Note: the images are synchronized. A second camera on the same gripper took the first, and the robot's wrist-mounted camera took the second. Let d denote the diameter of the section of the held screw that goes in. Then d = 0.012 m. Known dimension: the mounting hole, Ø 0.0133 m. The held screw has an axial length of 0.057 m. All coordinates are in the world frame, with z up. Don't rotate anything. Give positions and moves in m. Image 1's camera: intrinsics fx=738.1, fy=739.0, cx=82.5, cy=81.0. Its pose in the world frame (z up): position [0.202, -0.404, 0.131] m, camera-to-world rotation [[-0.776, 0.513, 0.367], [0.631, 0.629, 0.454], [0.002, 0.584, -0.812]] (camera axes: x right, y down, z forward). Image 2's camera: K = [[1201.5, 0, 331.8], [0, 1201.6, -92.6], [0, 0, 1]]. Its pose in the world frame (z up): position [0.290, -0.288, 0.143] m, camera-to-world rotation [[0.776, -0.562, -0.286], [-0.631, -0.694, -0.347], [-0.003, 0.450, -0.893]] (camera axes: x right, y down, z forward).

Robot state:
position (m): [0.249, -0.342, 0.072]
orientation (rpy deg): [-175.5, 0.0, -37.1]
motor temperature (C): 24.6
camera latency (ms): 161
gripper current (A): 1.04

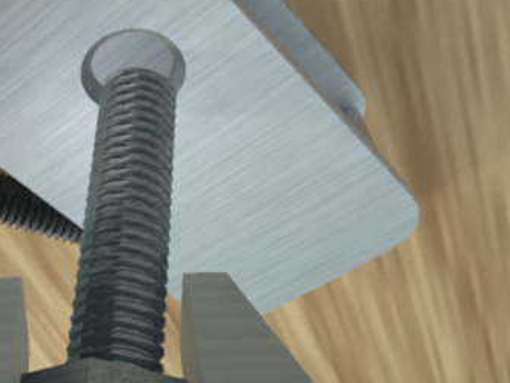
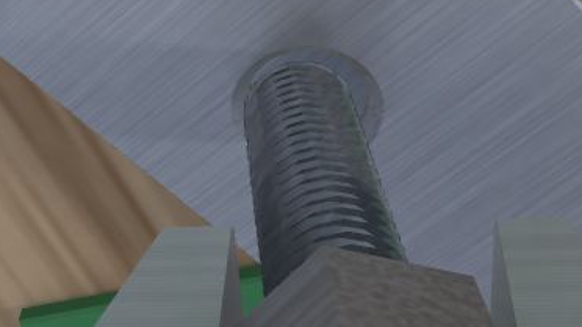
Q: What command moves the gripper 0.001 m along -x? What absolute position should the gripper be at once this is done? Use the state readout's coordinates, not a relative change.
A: [0.248, -0.342, 0.072]
